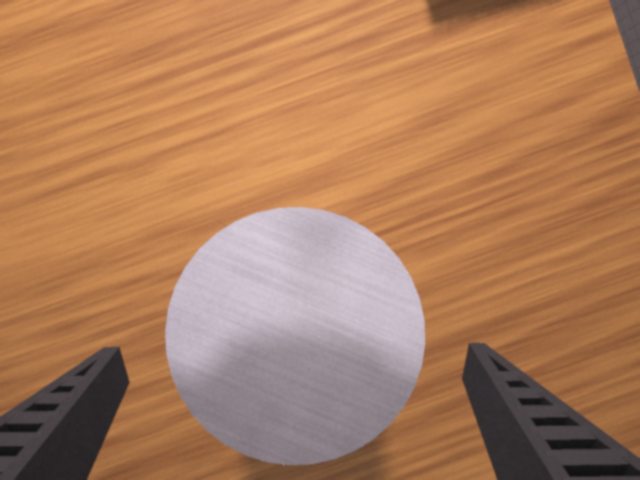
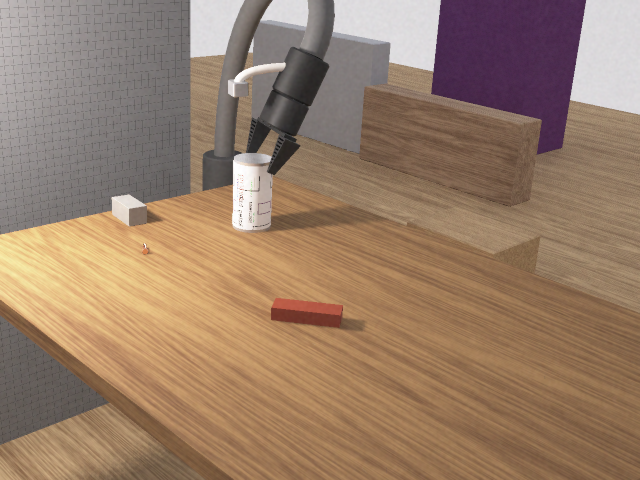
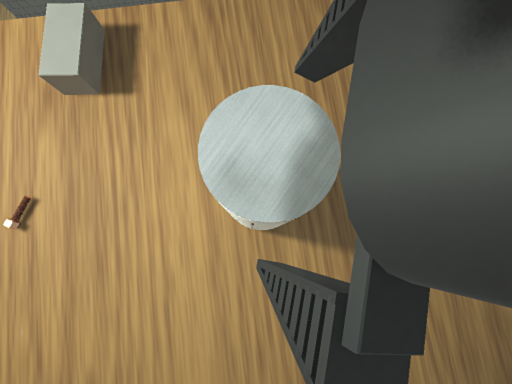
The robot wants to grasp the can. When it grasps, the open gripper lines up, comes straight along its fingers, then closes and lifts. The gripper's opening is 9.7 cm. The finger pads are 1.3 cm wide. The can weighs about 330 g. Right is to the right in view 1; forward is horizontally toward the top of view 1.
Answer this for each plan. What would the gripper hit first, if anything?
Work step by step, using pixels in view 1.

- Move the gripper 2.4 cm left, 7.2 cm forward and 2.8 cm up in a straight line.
Path of the gripper's tip: (295, 363) to (174, 67)
Height above the table: 10.9 cm to 13.8 cm
Nothing is in the way.
Answer: Nothing
